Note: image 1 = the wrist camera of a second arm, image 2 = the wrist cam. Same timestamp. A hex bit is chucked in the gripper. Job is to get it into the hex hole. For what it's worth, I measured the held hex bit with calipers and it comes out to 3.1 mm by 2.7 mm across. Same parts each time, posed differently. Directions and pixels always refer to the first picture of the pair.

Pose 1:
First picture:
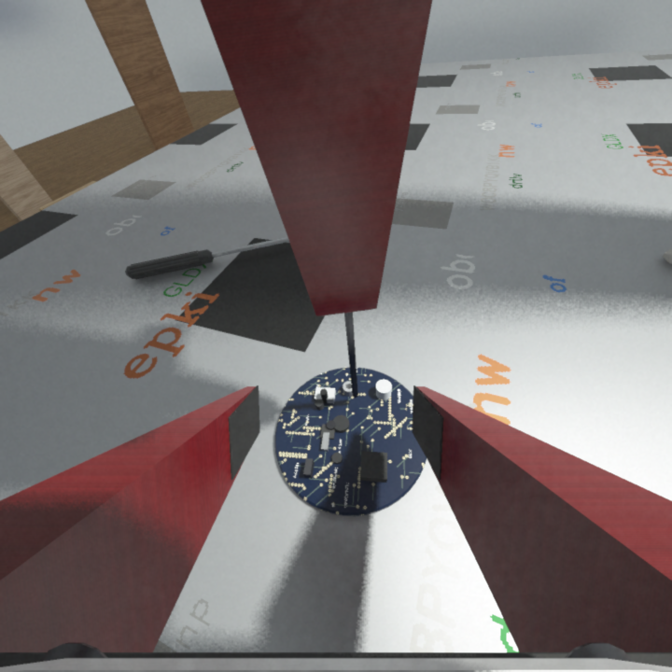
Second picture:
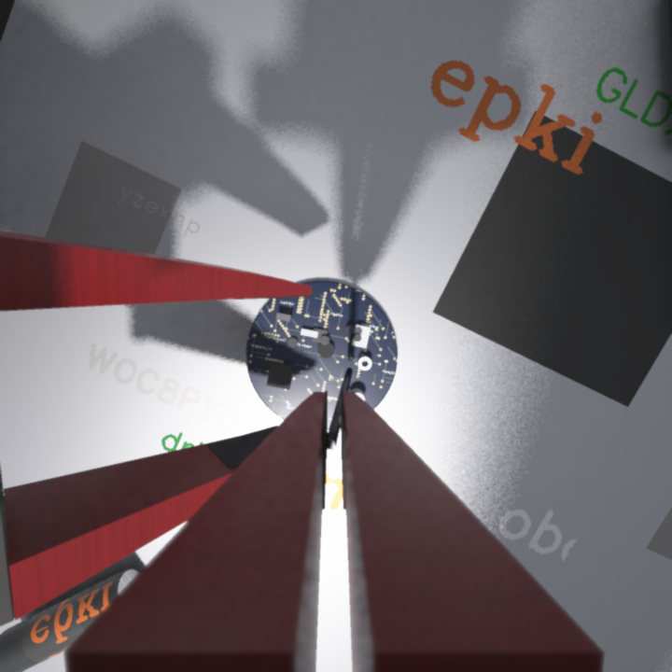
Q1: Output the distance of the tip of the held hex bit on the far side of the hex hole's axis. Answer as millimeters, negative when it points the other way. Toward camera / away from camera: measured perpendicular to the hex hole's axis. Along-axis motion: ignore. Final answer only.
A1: -7
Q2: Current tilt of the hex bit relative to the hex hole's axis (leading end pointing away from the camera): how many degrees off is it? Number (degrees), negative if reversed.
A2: +6
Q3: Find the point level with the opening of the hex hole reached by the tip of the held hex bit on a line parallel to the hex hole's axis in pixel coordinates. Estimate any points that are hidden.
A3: [355, 398]

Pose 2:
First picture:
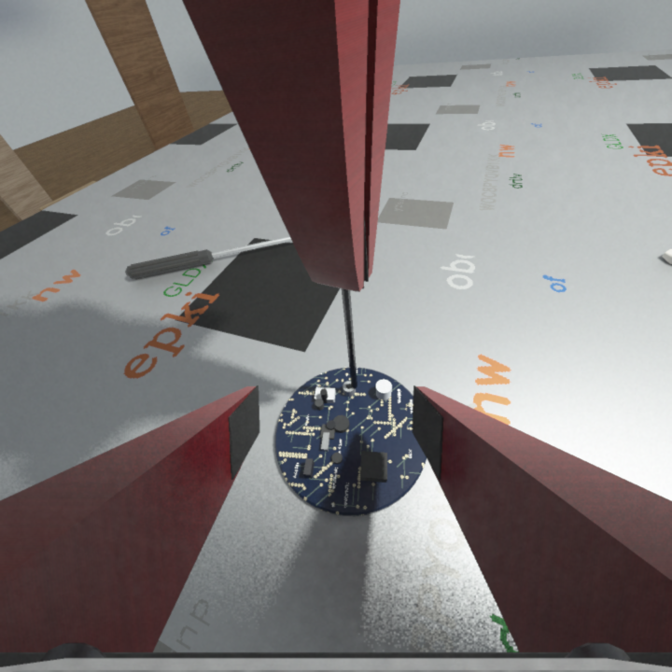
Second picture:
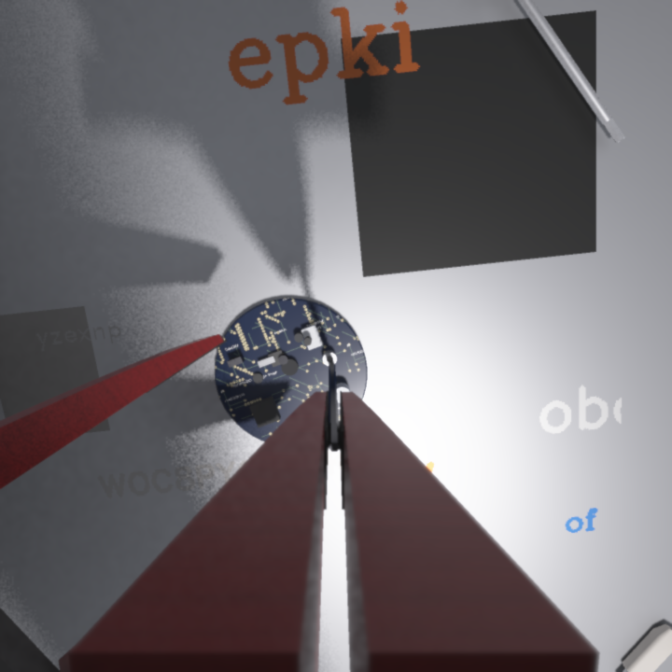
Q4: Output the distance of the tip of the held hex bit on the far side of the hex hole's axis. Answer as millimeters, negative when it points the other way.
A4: -1
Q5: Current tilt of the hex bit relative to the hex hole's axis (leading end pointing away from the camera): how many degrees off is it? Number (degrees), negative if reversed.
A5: 0
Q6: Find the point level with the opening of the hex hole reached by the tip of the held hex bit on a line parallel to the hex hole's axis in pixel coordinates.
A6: [354, 386]

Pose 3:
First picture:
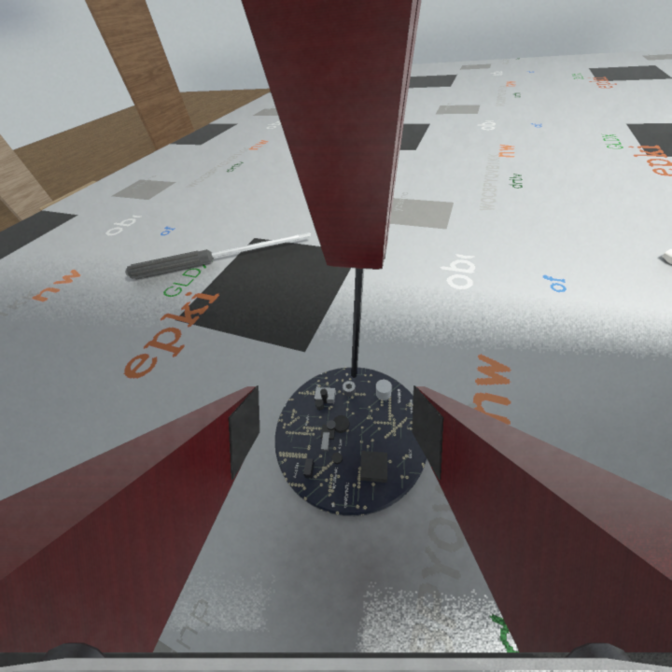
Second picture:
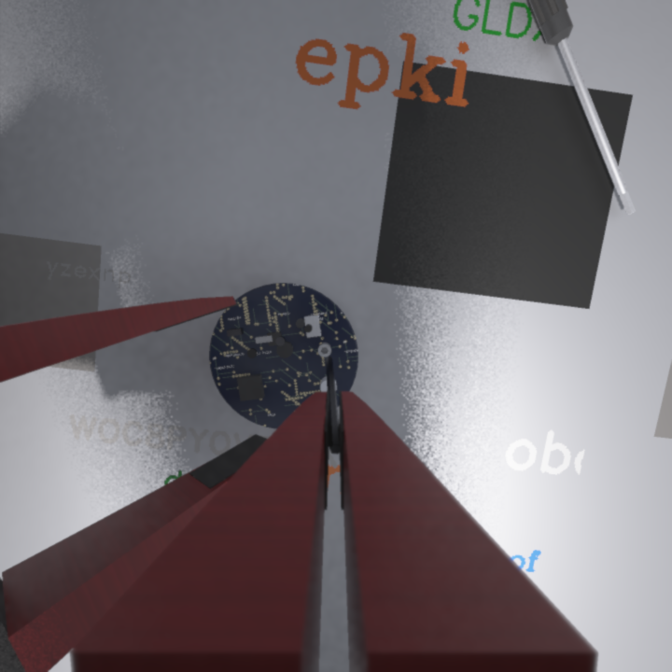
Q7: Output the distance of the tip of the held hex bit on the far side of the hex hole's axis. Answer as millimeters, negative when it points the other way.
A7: +1
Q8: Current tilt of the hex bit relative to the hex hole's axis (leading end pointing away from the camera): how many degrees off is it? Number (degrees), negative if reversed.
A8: +1
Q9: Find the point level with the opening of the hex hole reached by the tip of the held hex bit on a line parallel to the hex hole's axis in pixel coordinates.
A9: [354, 383]

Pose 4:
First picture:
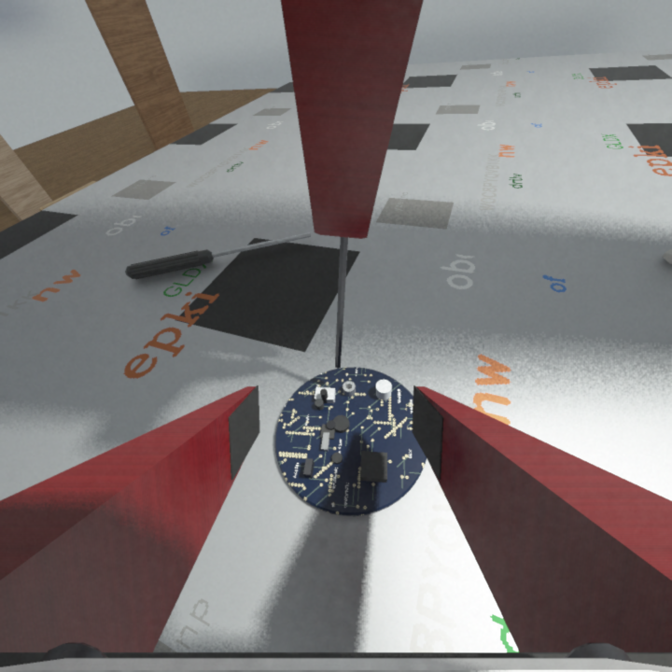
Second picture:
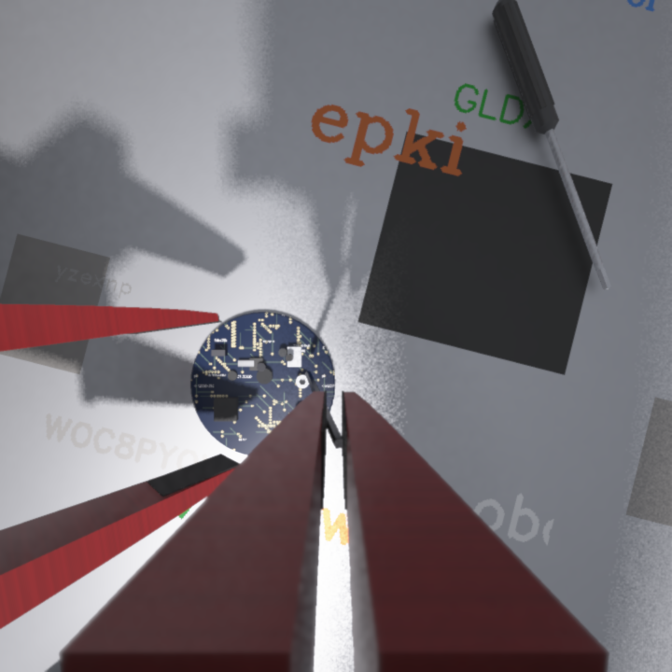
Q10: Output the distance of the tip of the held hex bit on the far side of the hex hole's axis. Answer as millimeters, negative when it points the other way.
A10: +5
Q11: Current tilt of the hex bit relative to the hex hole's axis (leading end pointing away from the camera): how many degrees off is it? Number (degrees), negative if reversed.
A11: -8
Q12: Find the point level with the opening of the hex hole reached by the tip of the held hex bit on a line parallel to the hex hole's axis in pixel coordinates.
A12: [339, 379]

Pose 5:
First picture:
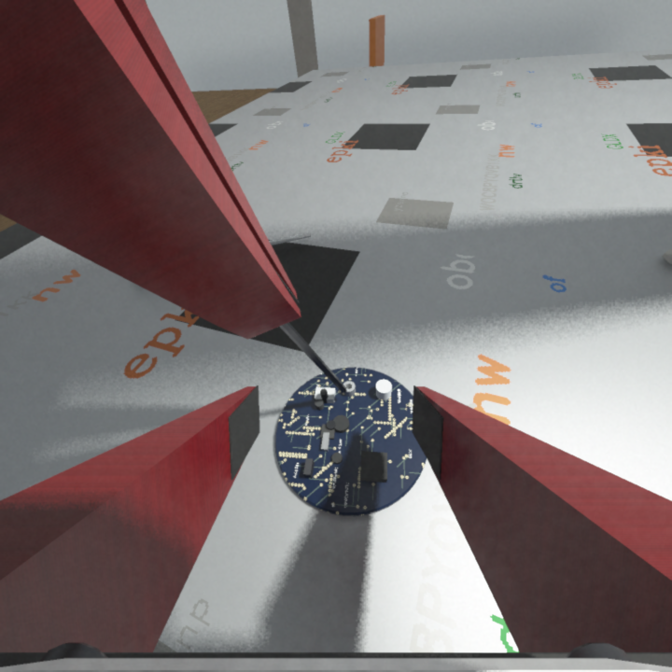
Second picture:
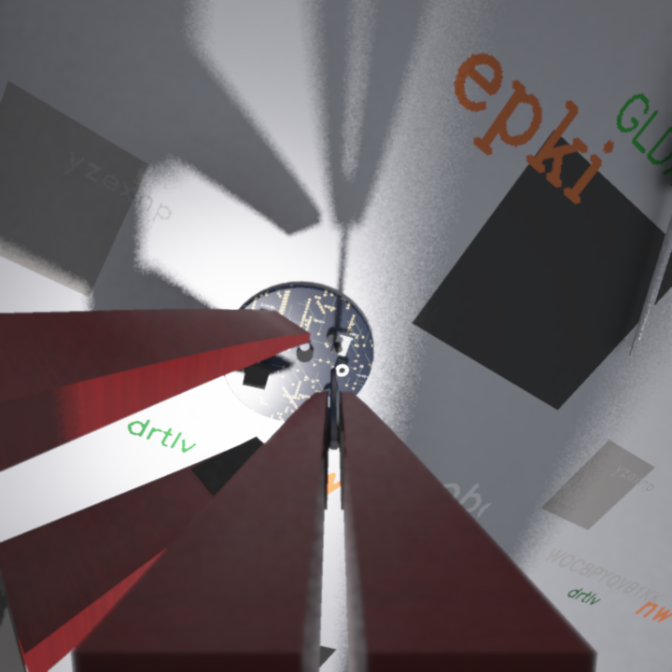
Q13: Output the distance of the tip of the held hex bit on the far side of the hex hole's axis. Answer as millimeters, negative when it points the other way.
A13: -5
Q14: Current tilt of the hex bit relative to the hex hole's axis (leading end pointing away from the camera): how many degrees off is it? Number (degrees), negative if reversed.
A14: +10
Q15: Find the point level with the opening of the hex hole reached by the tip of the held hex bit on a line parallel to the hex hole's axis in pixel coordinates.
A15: [344, 395]

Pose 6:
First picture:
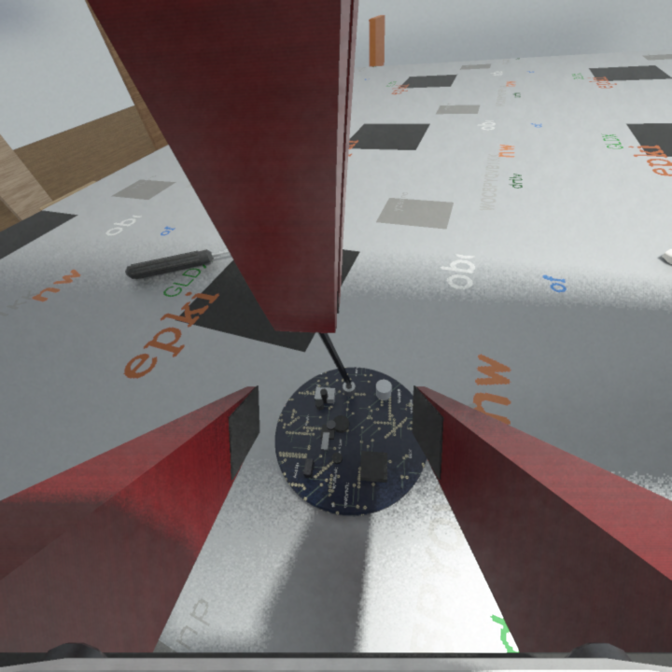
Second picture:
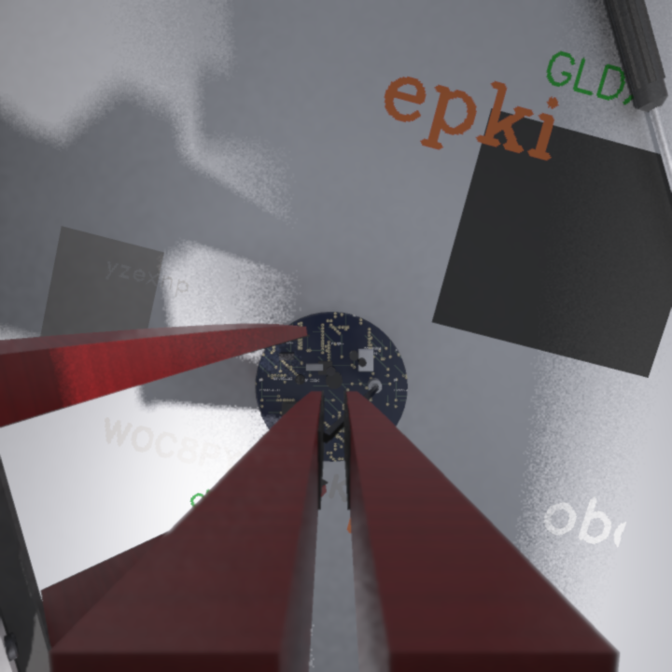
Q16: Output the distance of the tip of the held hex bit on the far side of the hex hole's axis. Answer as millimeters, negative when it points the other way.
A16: 0
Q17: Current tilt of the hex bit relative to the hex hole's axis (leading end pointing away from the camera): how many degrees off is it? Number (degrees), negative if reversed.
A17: +14
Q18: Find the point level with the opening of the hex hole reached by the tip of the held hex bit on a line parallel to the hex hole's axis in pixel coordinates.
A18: [349, 386]
